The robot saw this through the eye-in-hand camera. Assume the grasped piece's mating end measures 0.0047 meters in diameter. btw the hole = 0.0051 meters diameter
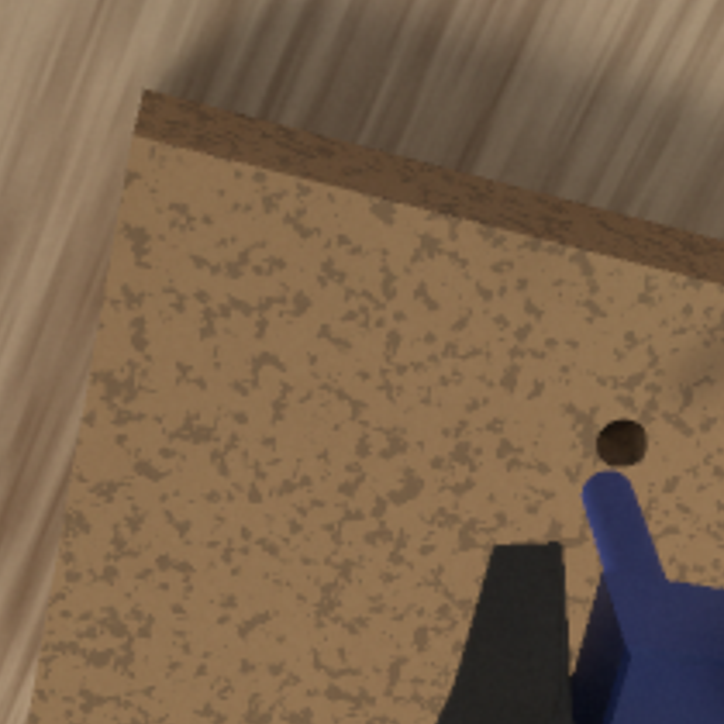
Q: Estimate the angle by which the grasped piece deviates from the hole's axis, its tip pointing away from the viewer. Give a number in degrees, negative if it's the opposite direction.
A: 0.0
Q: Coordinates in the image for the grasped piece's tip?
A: (607, 494)
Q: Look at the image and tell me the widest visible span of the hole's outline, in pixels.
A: 53
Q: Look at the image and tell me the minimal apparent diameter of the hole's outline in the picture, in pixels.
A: 48
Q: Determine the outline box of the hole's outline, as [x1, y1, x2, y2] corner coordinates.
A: [596, 419, 648, 467]
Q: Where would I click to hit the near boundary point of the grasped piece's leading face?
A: (599, 472)
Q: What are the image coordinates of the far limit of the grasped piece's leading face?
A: (615, 515)
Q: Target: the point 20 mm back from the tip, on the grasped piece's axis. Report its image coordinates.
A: (644, 602)
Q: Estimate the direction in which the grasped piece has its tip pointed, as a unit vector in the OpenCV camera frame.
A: [-0.20, -0.50, 0.84]
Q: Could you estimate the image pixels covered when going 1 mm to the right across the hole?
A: 10.5
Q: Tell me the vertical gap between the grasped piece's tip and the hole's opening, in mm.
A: 10.0
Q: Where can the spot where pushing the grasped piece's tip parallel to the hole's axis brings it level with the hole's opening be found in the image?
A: (591, 447)
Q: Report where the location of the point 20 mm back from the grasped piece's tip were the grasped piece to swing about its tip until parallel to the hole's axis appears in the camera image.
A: (644, 602)
